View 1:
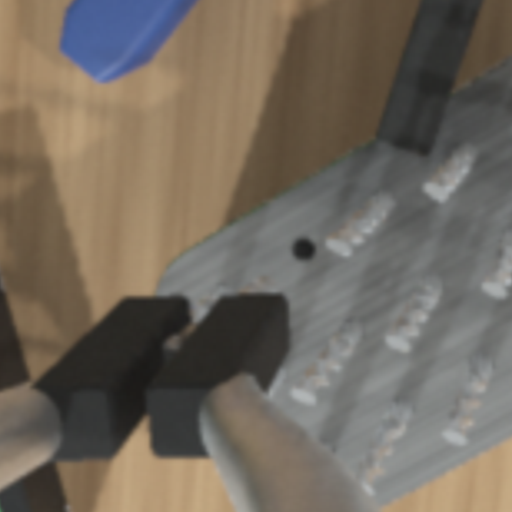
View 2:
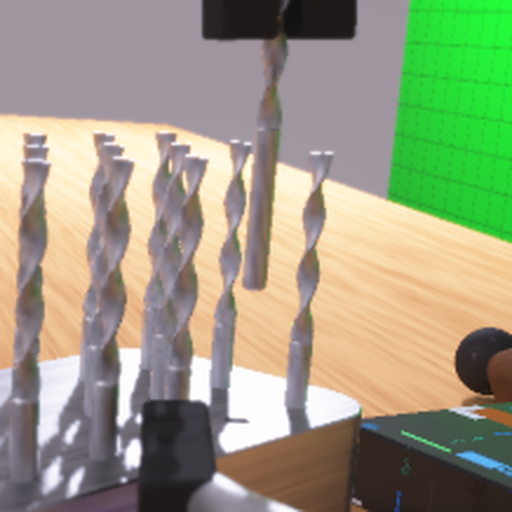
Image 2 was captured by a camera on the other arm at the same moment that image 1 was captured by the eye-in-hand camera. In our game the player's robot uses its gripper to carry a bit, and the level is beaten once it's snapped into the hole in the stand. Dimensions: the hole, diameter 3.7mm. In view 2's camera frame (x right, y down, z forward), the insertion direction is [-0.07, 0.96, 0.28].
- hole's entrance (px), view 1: [303, 249]
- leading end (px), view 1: [265, 288]
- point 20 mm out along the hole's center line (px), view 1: [273, 275]
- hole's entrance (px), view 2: [237, 420]
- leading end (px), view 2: [253, 288]
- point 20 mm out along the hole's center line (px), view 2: [250, 279]
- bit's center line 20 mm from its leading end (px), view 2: [266, 142]
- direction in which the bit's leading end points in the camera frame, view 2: [-0.07, 0.94, 0.34]
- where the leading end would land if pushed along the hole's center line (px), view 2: [242, 416]
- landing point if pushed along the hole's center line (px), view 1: [293, 263]
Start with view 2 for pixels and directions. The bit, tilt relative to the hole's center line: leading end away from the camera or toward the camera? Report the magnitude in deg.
away, 4°
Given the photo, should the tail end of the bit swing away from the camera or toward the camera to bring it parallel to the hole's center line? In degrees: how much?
away, 4°
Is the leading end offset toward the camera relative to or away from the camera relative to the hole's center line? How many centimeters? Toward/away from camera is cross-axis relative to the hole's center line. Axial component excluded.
away, 0.25 cm
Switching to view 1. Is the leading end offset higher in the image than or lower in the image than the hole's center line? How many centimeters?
lower, 0.21 cm
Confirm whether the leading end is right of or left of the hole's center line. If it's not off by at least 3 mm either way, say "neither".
neither
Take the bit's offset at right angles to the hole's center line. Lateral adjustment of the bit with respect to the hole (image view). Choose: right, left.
Right
